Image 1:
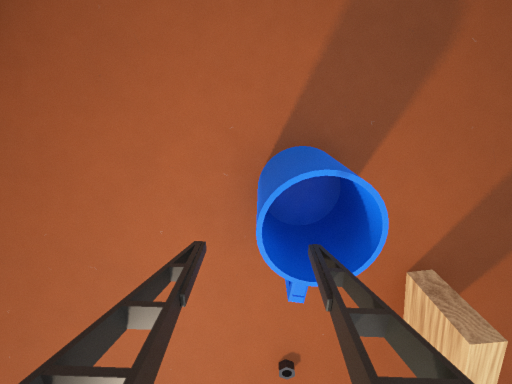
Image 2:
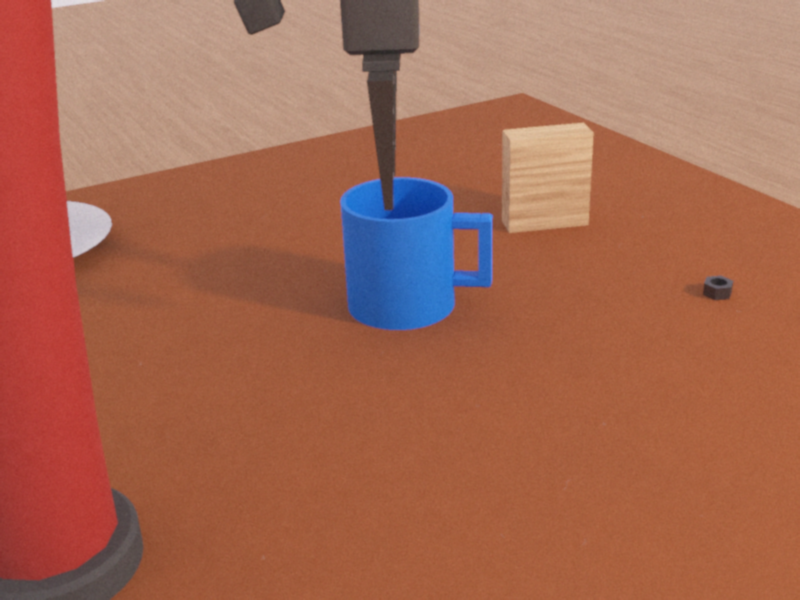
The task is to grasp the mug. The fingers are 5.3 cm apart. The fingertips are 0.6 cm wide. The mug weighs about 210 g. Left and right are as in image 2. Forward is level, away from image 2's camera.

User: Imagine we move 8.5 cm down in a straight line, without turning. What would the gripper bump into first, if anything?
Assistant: Nothing
